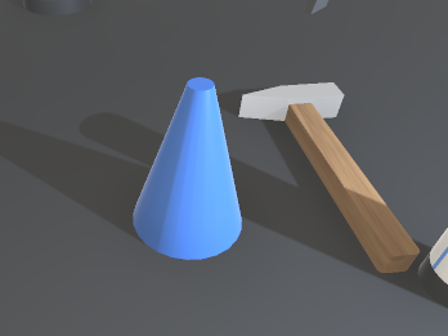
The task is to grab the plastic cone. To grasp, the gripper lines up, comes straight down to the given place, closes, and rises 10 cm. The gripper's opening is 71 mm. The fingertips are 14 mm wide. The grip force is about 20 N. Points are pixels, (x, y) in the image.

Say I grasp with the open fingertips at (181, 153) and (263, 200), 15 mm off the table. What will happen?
A finger catches its edge, and pushes it aside.
